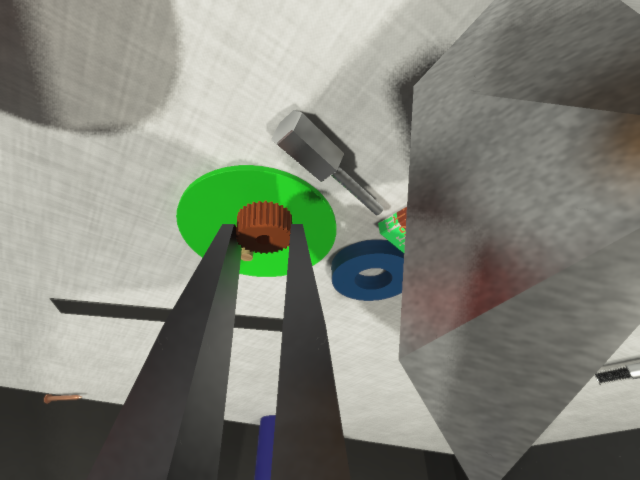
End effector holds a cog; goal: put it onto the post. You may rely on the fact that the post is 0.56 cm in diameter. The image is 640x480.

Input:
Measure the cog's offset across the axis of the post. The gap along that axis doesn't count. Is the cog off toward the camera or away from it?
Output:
toward
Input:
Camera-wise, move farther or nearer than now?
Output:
Farther
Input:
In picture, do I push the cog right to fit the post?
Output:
No
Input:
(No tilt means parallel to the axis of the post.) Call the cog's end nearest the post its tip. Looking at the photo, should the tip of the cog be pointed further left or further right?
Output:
It should be pointed further right.
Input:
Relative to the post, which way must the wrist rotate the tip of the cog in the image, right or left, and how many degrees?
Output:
Right, 6 degrees
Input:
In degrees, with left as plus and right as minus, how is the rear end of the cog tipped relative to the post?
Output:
-6°
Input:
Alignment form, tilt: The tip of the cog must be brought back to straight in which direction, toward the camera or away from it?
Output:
The tip must be brought back 7° away from the camera.
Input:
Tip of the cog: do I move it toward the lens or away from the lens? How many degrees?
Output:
Away from the lens, 7°
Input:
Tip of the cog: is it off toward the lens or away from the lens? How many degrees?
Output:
Toward the lens, 7°
